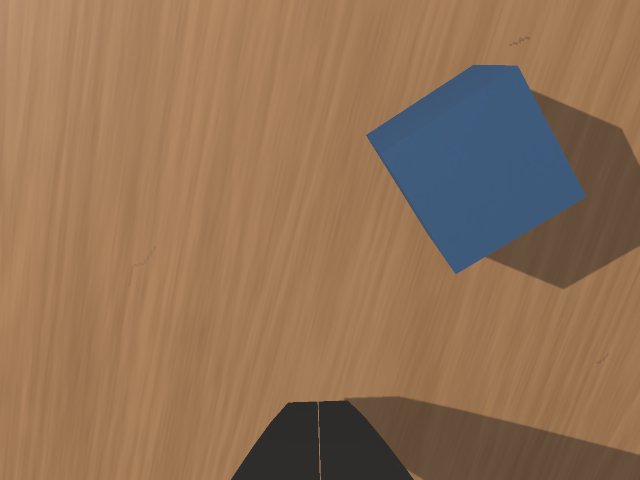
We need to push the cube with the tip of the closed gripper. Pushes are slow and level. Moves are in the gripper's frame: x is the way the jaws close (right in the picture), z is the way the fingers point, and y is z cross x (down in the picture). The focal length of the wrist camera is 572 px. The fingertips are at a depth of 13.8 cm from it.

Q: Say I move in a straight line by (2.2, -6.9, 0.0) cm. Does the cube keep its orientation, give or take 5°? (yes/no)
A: no

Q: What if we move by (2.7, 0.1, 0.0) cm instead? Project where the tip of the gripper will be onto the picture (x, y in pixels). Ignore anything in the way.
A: (431, 415)
